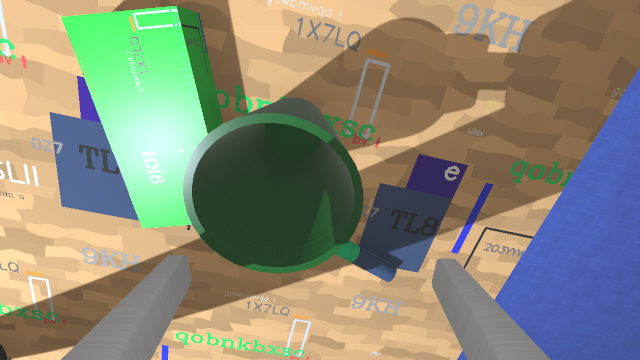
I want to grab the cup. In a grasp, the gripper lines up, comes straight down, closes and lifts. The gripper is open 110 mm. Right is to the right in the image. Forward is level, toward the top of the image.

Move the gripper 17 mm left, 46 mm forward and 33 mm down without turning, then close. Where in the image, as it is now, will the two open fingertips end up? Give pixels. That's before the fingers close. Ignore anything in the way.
(163, 147) and (388, 152)

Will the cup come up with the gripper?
Yes
